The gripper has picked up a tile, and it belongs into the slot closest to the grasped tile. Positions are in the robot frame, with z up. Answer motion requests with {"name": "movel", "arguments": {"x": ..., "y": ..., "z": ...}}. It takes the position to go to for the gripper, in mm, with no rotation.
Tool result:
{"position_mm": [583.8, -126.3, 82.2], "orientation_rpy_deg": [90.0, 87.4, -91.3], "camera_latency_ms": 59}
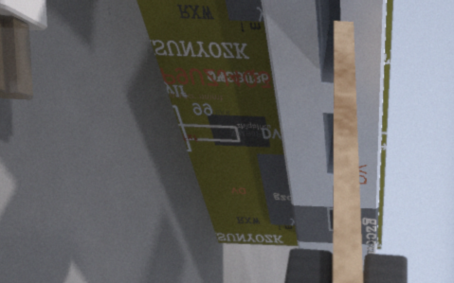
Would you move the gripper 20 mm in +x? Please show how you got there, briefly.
Now at [583.8, -126.3, 82.2]
Move by [20.0, 0.0, 0.0]
x: 583.8 + 20.0 = 603.8
y: -126.3 + 0.0 = -126.3
z: 82.2 + 0.0 = 82.2
Answer: {"name": "movel", "arguments": {"x": 603.8, "y": -126.3, "z": 82.2}}

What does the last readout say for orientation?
[90.0, 87.4, -91.3]
